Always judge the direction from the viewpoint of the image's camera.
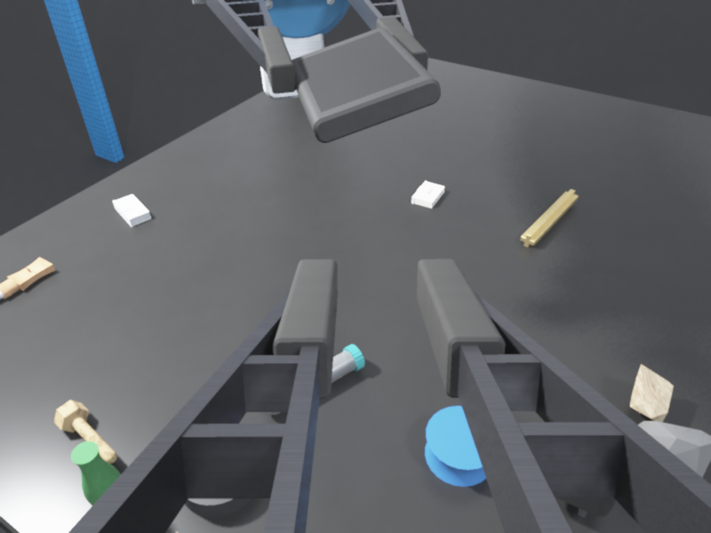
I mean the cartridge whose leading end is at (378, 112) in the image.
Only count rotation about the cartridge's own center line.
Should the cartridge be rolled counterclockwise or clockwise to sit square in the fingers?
clockwise
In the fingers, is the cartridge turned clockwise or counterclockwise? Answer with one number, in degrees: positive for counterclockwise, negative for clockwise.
+14
